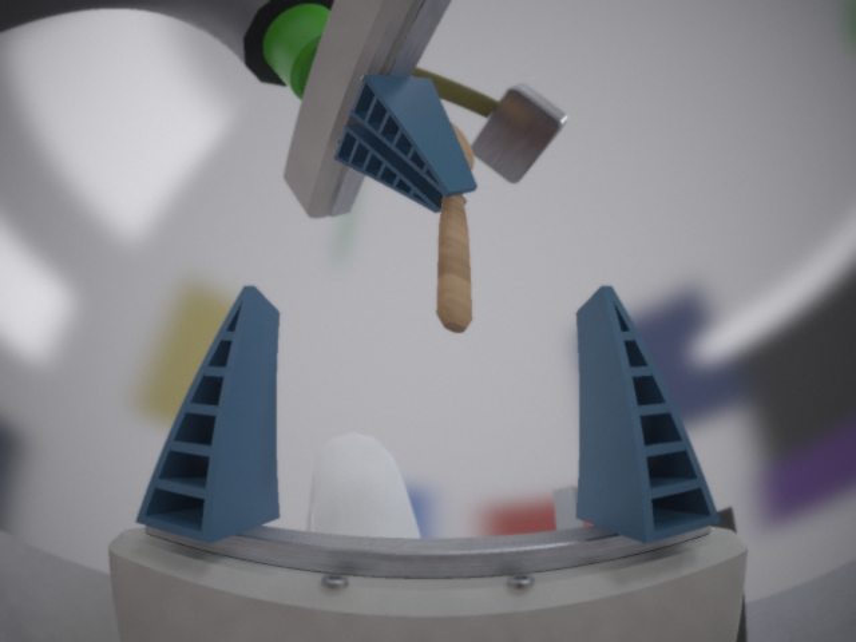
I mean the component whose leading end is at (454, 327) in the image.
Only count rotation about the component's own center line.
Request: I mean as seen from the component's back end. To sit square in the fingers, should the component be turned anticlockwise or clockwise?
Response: Clockwise

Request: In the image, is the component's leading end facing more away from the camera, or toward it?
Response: Toward
